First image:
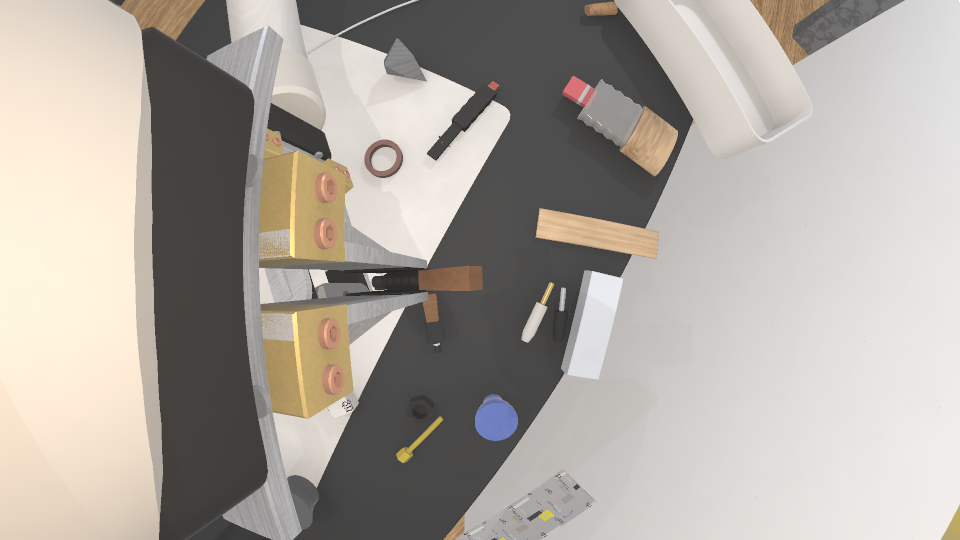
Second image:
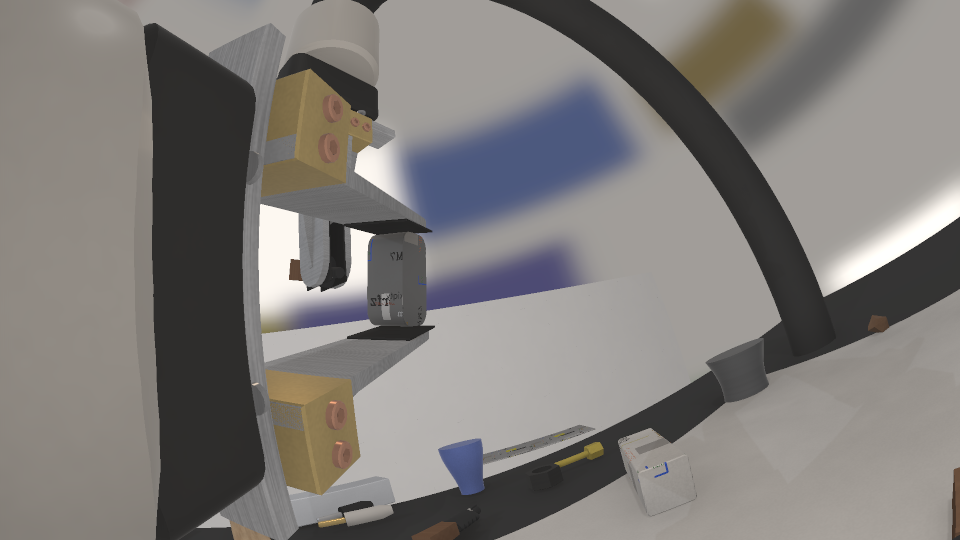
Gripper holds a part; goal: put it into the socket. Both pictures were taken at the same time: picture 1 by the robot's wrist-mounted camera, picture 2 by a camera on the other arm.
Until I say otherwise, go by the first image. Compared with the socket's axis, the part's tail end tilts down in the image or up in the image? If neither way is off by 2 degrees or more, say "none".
Down

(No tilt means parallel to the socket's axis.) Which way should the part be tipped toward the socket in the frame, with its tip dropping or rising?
dropping

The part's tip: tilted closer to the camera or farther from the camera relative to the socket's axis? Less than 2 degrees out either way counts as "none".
Farther

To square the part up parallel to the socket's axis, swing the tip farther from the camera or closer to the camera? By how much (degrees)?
9.9 degrees closer

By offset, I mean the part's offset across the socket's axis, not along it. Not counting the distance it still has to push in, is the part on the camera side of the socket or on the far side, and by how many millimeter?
On the camera side, 4 mm.

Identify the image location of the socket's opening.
(347, 296)

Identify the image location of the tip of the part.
(375, 282)

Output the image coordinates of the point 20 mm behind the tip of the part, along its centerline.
(415, 280)

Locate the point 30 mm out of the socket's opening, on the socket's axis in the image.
(401, 272)

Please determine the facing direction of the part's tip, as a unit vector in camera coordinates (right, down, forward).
[-0.91, 0.05, 0.40]

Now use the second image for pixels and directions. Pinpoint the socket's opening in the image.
(375, 279)

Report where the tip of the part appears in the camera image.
(340, 272)

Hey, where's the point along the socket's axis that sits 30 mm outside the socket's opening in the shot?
(321, 282)

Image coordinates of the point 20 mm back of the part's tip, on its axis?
(318, 271)

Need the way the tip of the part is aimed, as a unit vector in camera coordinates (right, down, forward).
[0.82, 0.03, -0.58]

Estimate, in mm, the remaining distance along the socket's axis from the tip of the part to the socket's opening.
19 mm

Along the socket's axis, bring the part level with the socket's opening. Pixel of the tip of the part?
(376, 270)

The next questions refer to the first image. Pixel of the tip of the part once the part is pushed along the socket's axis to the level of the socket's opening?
(341, 296)
